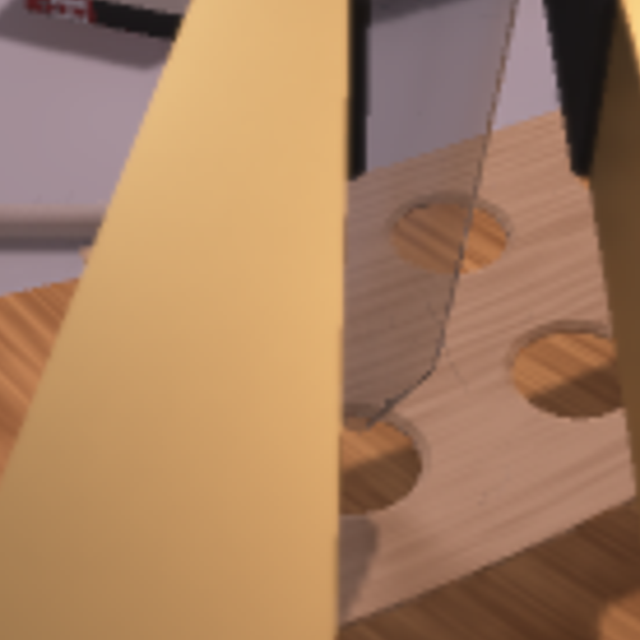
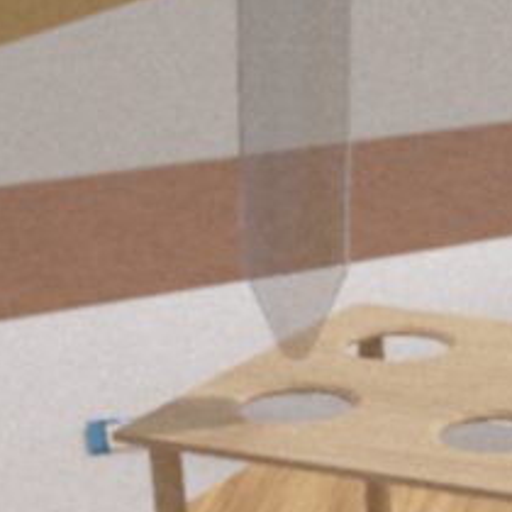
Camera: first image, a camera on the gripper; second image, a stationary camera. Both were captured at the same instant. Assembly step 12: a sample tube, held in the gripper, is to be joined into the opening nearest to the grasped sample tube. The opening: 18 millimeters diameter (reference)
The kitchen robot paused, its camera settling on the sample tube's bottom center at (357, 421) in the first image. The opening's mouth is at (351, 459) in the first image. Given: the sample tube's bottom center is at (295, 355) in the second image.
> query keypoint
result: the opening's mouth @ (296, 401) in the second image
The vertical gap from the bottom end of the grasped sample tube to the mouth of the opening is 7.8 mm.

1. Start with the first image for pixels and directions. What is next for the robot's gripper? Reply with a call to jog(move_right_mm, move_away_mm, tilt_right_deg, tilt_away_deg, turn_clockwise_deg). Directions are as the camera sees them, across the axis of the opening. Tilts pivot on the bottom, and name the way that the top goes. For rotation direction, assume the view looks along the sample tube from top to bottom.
jog(-0.6, -0.1, -6, 0, 0)
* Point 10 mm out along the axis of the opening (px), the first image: (352, 410)
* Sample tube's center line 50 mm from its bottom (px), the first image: (416, 115)
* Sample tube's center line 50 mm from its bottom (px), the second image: (294, 32)
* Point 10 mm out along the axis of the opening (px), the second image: (292, 340)
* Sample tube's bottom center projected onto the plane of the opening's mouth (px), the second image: (298, 402)
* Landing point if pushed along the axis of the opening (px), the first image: (356, 458)
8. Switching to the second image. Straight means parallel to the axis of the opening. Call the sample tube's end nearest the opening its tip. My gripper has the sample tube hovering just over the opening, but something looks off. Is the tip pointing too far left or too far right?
Too far left.
